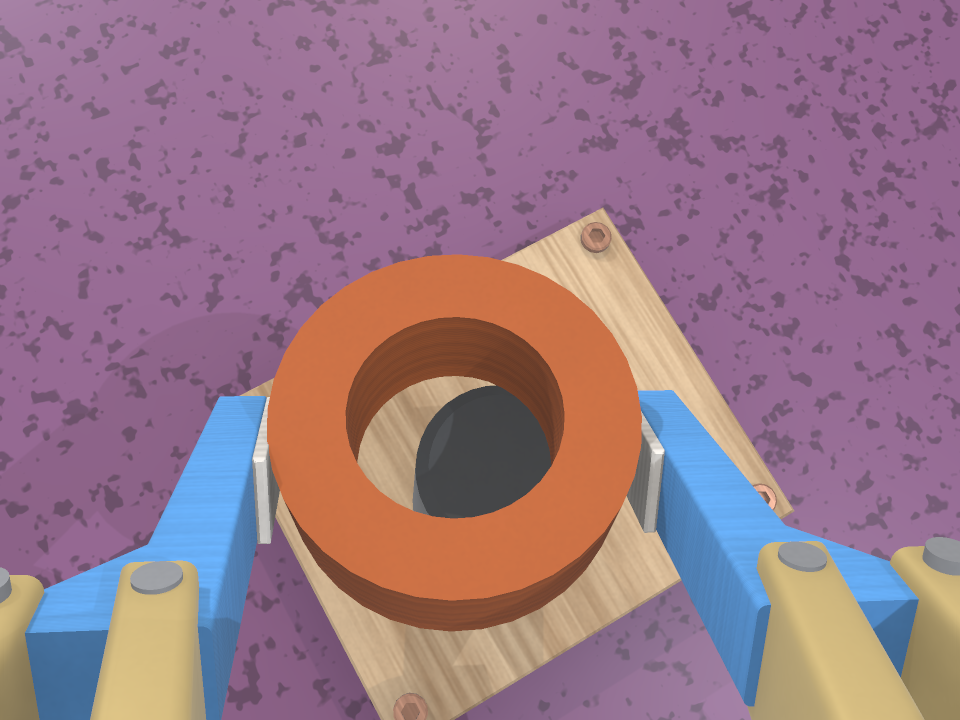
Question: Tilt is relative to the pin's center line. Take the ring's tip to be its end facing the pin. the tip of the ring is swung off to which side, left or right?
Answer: right
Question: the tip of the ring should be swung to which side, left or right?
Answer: left
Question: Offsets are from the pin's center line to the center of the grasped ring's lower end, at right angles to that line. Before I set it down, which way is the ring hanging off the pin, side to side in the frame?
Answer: Left
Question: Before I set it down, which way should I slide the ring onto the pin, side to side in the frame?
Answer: Right
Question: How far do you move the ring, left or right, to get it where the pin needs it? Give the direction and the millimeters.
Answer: 7.4 mm right
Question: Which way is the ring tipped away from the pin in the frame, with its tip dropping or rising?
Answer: dropping
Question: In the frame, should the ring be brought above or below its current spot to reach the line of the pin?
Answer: Above
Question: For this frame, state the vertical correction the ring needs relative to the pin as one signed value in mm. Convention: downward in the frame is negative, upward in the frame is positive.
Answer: +0.6 mm
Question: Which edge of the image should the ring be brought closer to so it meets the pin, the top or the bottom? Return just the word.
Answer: top
